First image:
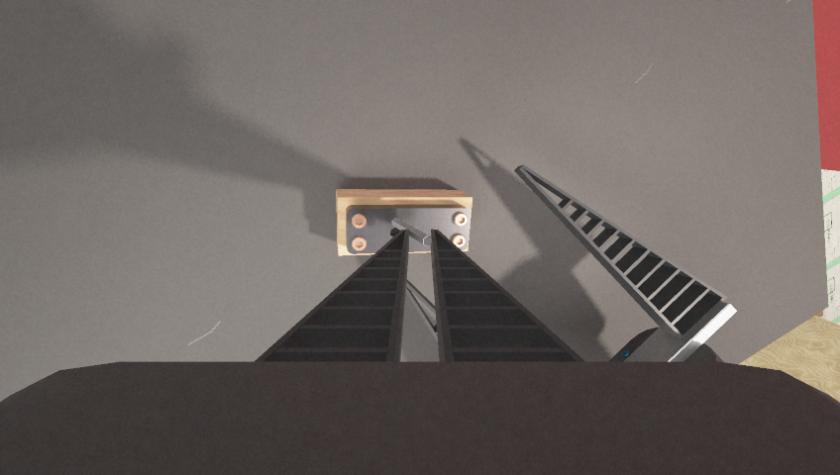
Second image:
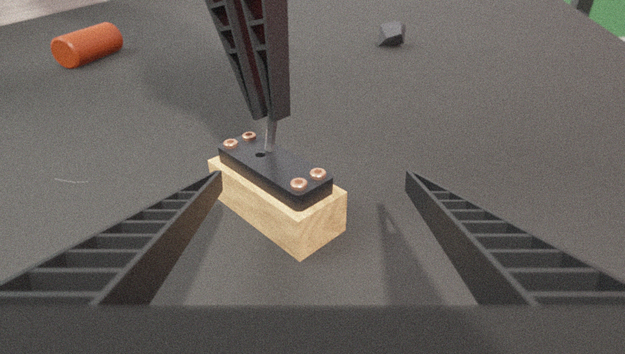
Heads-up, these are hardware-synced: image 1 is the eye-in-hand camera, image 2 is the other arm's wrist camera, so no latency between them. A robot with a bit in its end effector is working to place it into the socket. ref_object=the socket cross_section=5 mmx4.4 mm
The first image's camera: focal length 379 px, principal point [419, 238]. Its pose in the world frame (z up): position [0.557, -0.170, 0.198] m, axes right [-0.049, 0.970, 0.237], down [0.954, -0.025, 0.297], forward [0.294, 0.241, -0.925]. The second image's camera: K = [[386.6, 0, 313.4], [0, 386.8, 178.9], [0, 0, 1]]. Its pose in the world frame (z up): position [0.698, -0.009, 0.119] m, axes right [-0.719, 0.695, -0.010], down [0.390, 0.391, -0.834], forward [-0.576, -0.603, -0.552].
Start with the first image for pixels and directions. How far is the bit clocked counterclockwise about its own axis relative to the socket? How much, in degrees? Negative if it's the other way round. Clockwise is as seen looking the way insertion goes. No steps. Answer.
3

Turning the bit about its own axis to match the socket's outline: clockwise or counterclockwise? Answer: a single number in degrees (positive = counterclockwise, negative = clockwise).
-3

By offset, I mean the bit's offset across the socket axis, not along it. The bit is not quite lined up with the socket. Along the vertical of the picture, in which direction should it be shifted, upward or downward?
Downward

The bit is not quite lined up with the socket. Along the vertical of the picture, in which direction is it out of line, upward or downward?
Upward
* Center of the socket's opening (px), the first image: [395, 232]
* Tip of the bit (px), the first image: [395, 221]
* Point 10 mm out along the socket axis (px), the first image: [399, 238]
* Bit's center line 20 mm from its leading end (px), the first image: [415, 233]
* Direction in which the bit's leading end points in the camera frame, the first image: [-0.47, -0.28, 0.84]
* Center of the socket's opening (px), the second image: [260, 154]
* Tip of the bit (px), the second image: [269, 149]
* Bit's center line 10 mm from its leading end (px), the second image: [271, 132]
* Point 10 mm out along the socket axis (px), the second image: [258, 135]
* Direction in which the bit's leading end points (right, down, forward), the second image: [-0.16, 0.71, 0.68]
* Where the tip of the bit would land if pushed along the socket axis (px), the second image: [269, 150]
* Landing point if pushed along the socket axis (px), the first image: [395, 221]
